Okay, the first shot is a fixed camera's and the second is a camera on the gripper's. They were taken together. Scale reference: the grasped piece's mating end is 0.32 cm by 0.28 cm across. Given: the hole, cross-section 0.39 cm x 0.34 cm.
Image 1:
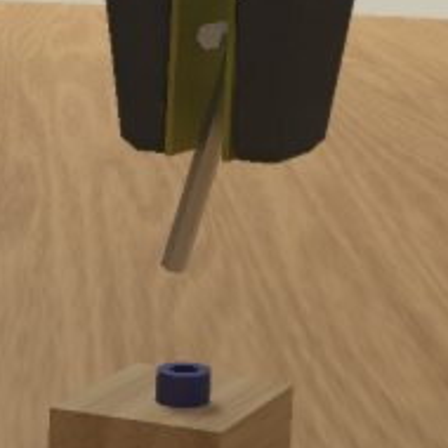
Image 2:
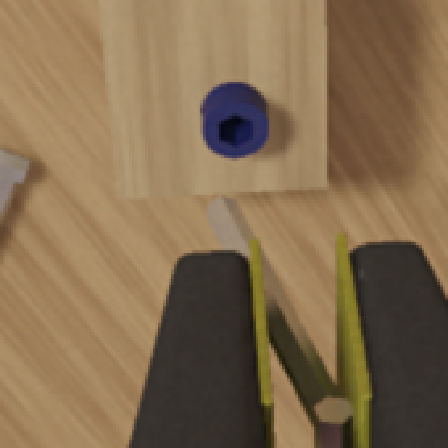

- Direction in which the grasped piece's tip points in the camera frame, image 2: [-0.27, -0.54, 0.79]
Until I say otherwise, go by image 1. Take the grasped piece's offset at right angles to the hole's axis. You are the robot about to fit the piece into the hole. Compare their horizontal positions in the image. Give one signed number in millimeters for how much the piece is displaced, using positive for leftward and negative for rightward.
+1.9 mm
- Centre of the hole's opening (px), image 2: [235, 130]
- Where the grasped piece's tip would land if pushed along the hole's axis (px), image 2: [217, 137]
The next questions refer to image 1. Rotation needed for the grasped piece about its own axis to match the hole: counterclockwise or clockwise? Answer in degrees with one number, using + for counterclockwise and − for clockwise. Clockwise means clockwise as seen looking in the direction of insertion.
0
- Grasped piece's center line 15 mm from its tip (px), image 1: [208, 152]
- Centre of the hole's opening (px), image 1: [184, 369]
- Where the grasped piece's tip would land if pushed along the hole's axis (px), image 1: [167, 368]
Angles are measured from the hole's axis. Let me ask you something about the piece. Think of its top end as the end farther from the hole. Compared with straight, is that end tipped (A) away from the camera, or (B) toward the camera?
B
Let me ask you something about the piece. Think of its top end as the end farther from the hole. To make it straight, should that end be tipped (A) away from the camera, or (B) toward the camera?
A
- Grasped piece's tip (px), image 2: [220, 208]
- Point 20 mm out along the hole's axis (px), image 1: [192, 204]
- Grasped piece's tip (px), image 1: [172, 269]
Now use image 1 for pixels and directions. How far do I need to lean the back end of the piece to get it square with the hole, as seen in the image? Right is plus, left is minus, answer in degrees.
-14°
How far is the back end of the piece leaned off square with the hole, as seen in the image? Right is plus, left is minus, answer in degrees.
14°
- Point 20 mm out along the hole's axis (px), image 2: [244, 253]
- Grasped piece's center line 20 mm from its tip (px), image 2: [290, 341]
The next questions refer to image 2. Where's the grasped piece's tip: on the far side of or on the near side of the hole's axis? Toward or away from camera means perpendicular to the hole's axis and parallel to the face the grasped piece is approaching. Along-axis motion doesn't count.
Far side
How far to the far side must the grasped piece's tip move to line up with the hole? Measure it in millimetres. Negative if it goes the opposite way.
-0.6
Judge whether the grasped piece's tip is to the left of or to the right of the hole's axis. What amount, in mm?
1.9 mm left
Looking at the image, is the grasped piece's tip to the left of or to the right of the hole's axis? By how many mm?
1.9 mm left
